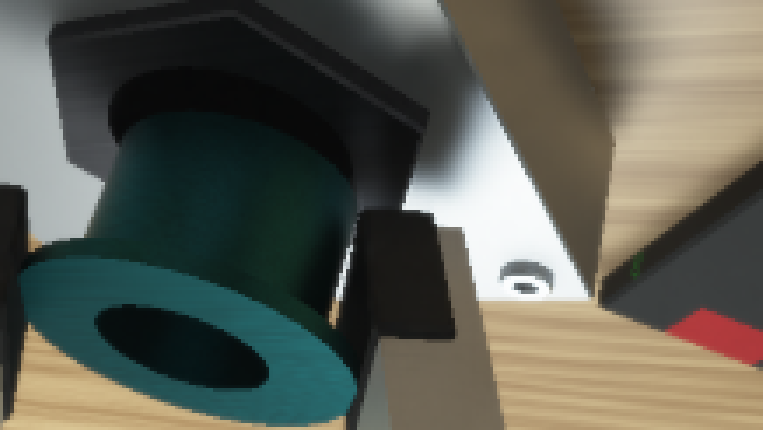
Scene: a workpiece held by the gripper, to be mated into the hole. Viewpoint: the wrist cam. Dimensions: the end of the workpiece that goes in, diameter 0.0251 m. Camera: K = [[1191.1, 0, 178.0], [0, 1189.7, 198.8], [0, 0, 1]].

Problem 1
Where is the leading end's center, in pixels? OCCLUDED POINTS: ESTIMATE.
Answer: (237, 185)

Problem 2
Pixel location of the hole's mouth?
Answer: (227, 149)

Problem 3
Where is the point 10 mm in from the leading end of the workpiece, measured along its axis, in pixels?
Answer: (208, 269)

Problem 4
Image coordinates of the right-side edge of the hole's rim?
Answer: (348, 189)

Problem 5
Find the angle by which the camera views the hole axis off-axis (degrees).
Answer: 57.6

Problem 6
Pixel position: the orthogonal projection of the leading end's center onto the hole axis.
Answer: (222, 165)

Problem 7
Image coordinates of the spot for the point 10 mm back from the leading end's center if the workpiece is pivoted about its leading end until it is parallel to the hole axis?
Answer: (210, 268)

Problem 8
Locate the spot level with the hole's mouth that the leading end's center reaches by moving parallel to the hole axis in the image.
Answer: (242, 168)

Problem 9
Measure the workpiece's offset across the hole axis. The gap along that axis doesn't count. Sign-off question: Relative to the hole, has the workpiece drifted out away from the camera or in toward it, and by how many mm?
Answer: Out away from the camera, 2.7 mm

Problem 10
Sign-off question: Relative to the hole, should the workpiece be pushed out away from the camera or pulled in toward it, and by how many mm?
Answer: In toward the camera, 2.7 mm

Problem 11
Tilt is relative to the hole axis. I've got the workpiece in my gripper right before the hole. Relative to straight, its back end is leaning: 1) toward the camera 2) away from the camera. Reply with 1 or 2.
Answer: 2

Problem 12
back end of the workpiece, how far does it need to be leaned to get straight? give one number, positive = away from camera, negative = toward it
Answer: -2.0°

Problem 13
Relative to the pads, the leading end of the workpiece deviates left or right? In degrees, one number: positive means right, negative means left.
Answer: +14.8

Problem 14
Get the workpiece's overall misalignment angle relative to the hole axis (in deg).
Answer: 2.1
